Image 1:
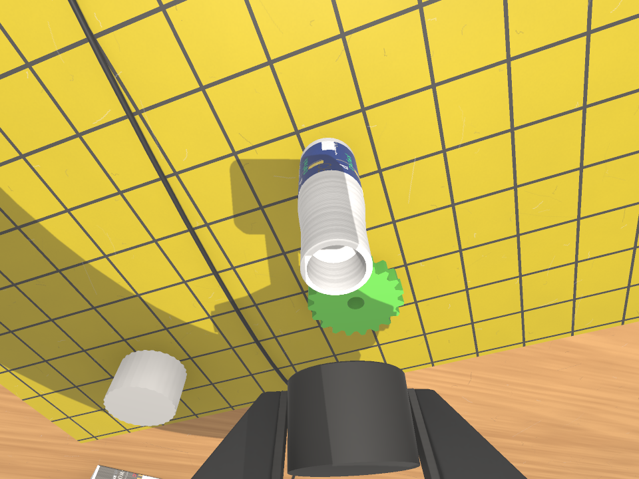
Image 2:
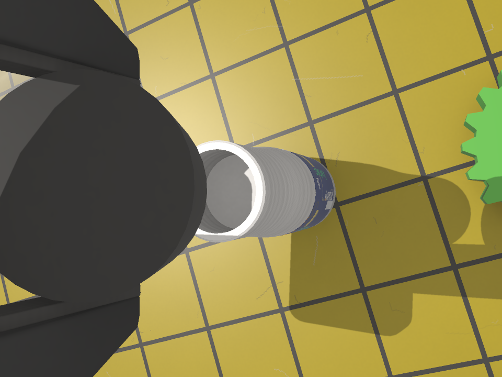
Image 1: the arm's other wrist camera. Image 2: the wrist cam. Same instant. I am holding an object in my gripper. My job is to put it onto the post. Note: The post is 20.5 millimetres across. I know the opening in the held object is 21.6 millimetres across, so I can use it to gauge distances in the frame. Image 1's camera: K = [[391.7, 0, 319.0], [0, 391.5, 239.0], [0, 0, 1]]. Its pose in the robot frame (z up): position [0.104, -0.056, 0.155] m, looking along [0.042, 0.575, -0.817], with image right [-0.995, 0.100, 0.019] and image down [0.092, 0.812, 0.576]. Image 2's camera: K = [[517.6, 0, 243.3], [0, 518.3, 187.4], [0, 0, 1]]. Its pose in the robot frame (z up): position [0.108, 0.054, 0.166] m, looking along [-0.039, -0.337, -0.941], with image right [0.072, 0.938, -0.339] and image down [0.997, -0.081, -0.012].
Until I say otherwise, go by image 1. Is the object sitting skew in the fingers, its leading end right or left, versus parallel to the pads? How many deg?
left, 2°

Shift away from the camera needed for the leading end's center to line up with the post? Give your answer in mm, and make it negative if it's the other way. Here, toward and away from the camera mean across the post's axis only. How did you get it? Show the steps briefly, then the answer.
Image 1: leading end at (345, 379), post at (336, 269)
Image 2: leading end at (117, 189), post at (216, 191)
Let g be the gap along the axis, d the offset away from image 1's camera, and s the offset to the right in image 1
s ≈ 0.0 mm
In image 1 it looks 22.9 mm out along the axis: 0.64 g + 0.77 d = 22.9
In image 2 it looks 13.3 mm out along the axis: 0.39 g - 0.92 d + 0.08 s = 13.3
Solving: g = 35.2 mm, d = 0.5 mm
Answer: -0.5

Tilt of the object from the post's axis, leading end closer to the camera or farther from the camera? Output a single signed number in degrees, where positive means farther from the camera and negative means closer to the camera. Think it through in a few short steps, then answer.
If it were straight, the object would be seen about 55° from end-on
It's seen about 74° from end-on
Its tail end leans 74 - 55 = 19° farther from the camera, so its leading end points closer to the camera
Answer: -19
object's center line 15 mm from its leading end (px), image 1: (352, 462)
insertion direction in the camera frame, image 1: [-0.02, -0.58, 0.82]
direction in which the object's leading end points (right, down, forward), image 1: [-0.05, -0.81, 0.58]
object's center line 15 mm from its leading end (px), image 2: (82, 185)
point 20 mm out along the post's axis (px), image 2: (168, 190)
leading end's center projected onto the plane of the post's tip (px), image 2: (218, 191)
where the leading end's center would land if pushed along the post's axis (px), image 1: (336, 270)
